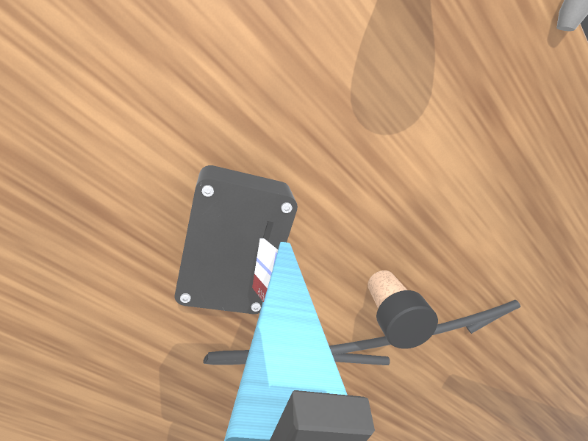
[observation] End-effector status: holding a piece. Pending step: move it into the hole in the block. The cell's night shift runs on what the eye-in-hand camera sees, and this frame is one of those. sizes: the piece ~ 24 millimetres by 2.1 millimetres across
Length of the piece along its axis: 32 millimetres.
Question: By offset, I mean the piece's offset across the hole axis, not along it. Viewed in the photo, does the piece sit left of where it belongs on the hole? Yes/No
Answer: Yes
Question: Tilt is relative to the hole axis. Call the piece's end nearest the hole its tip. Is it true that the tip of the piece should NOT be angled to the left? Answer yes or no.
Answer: yes
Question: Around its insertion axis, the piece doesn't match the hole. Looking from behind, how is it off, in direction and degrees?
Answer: Counter-clockwise by 3°
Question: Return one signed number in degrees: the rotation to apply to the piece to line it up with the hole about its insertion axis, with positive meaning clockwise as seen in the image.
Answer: 3
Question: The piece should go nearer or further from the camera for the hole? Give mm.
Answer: Nearer, 1.9 mm.
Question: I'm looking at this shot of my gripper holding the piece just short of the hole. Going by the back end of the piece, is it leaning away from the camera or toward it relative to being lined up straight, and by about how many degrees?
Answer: Toward the camera, 8°
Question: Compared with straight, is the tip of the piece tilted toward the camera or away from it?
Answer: The tip is tilted 8° away from the camera.
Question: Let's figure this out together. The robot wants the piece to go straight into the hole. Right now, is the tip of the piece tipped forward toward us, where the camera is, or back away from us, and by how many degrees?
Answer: Back away from us, 8 degrees.
